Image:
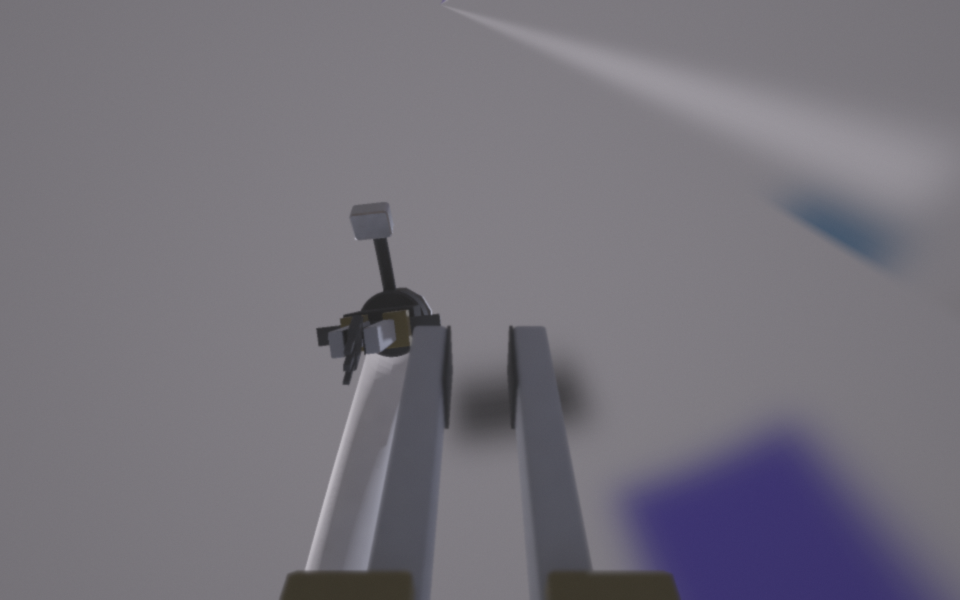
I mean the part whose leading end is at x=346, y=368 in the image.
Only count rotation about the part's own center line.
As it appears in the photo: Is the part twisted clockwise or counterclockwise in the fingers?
clockwise
